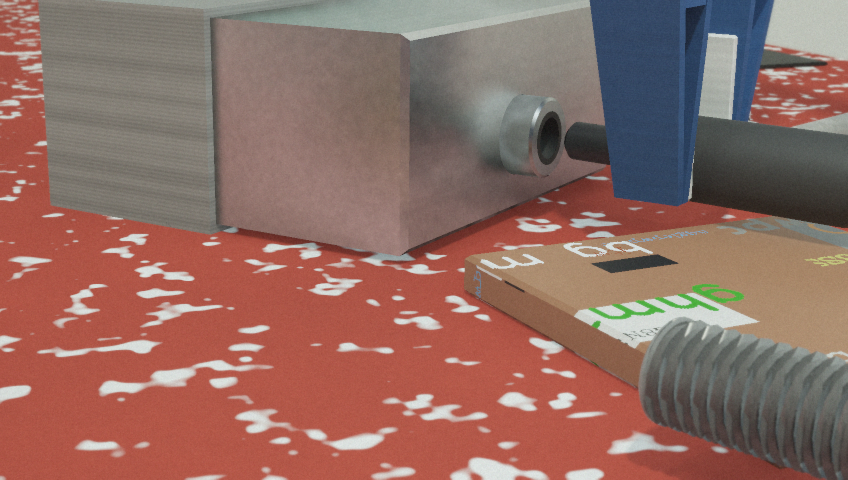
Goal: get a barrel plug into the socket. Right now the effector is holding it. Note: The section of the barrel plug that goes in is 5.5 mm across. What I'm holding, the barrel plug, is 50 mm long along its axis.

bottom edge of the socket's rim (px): [546, 158]
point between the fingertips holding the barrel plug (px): [677, 187]

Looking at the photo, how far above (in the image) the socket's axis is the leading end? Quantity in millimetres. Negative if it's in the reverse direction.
0.1
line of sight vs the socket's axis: 64.3°
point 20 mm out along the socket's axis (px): [678, 153]
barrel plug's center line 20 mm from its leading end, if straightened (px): [702, 155]

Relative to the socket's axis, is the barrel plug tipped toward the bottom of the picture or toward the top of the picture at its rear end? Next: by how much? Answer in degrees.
1.5° down
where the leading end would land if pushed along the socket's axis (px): [549, 137]
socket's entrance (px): [549, 138]
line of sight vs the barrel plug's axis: 56.2°
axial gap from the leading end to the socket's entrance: 3.5 mm

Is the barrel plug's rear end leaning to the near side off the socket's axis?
yes
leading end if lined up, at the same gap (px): [571, 140]
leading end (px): [571, 139]
